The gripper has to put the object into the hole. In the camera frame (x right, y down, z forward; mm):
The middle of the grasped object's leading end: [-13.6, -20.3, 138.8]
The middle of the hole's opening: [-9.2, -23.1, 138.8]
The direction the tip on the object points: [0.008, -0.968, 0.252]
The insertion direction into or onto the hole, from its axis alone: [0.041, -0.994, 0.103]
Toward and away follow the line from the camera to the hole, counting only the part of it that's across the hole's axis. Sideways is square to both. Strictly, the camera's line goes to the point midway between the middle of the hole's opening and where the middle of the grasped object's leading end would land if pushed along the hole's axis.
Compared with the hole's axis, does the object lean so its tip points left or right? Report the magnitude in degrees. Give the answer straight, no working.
left, 1°

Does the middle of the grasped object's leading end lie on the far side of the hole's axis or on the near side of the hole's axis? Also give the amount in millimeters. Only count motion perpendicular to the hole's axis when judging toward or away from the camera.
far side, 0.6 mm

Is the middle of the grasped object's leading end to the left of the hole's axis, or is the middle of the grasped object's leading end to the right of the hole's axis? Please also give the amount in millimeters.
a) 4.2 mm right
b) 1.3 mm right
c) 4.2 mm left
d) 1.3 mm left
c

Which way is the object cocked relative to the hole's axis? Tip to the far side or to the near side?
far side
